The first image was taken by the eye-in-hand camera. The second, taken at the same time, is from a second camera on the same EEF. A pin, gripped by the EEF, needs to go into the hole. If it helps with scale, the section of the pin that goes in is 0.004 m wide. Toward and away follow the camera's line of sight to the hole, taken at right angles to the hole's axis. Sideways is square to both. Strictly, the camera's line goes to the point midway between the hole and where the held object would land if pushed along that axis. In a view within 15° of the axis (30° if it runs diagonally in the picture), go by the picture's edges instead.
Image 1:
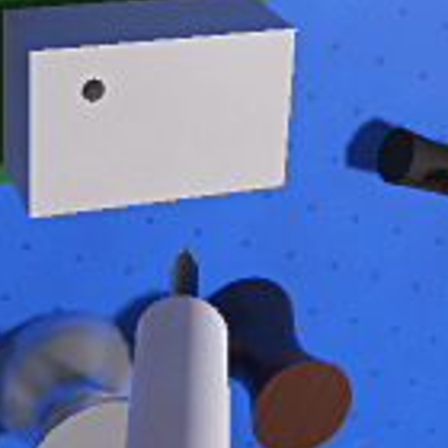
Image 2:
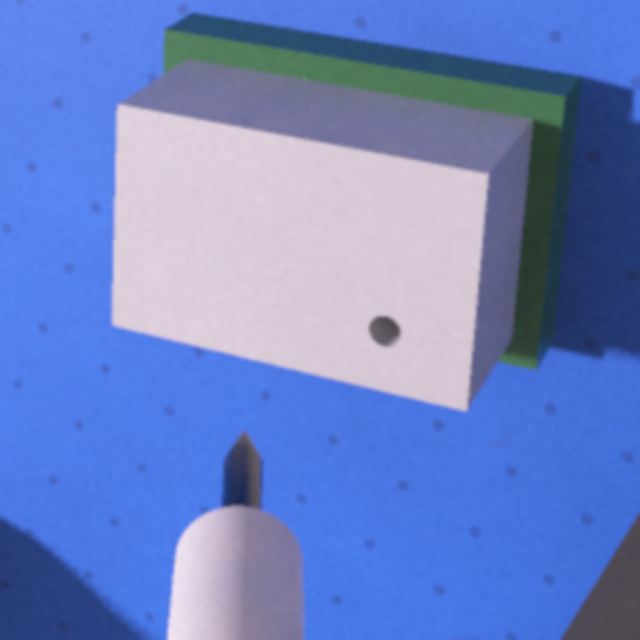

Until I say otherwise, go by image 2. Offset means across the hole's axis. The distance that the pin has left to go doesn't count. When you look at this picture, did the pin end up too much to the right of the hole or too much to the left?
left
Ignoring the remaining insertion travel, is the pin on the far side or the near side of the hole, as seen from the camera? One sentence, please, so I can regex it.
It is on the near side.
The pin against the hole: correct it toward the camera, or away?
away
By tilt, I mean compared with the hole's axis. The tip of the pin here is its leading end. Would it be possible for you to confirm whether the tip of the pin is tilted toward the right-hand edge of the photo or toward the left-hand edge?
It is tilted toward the left-hand edge.
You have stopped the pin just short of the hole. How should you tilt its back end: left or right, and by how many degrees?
Left, 19°
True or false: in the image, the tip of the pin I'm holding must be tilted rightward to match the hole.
True
